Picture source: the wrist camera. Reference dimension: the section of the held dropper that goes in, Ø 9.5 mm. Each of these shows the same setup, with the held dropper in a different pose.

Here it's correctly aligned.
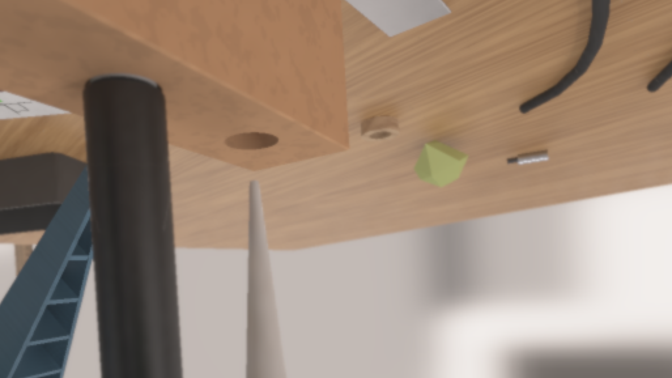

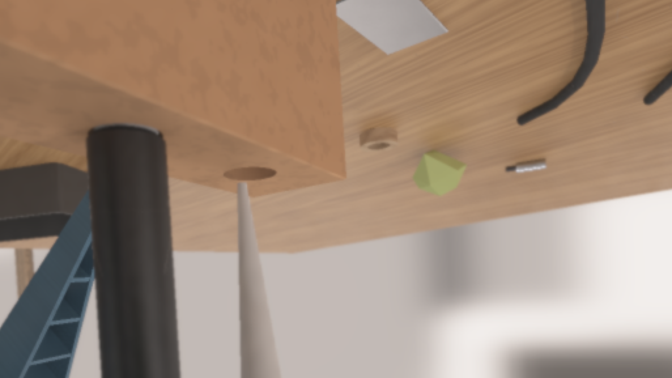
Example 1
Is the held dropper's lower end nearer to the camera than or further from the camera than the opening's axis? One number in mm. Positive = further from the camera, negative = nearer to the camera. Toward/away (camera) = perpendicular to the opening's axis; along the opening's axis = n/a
-1.4
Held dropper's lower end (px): x=241, y=183
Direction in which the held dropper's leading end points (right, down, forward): [-0.10, -1.00, 0.00]

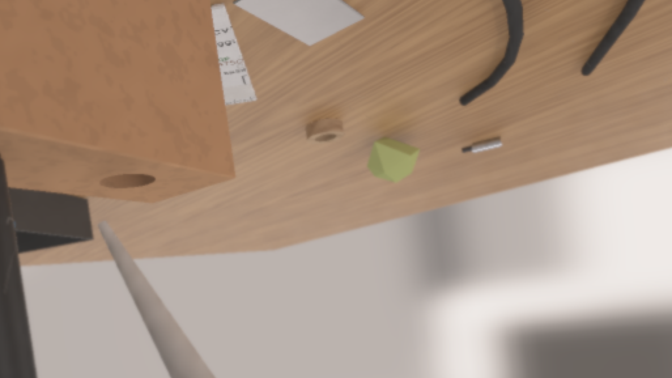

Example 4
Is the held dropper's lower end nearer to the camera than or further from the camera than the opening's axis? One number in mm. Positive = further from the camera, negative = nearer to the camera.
-2.0
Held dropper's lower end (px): x=101, y=223
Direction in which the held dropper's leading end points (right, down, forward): [-0.49, -0.87, -0.06]

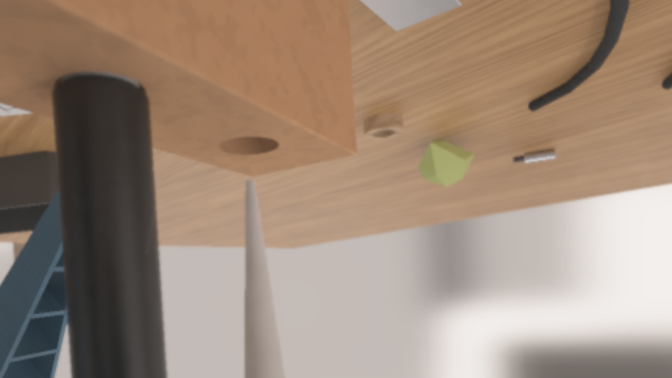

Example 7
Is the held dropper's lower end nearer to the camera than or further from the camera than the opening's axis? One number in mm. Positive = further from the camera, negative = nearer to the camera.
9.5
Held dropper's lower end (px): x=250, y=181
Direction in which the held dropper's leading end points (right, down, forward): [-0.07, -1.00, -0.02]

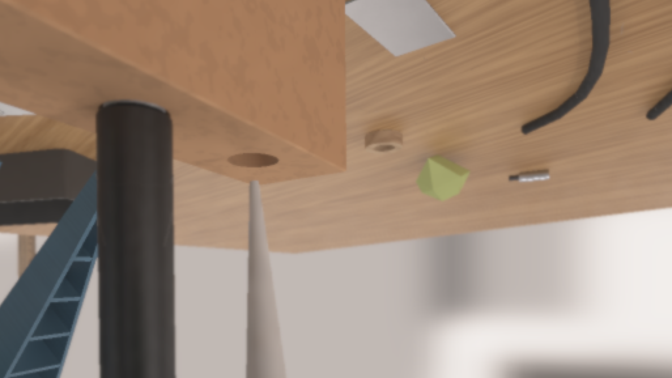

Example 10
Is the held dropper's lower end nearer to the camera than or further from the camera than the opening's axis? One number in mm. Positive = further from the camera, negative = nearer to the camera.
-5.5
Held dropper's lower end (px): x=254, y=181
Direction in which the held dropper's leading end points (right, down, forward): [-0.06, -1.00, -0.01]

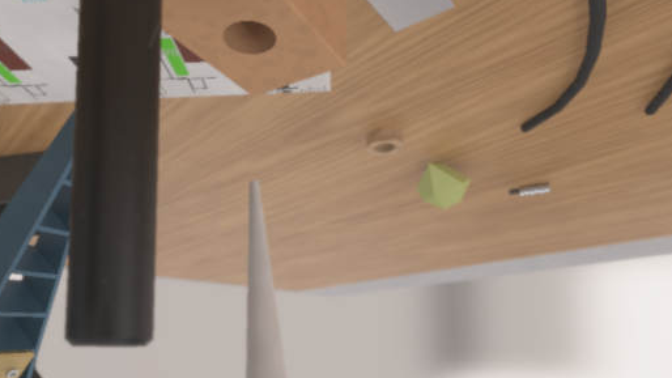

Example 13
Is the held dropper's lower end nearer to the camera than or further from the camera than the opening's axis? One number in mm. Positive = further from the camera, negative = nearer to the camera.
1.1
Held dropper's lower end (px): x=254, y=181
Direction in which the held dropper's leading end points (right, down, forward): [-0.06, -1.00, -0.01]
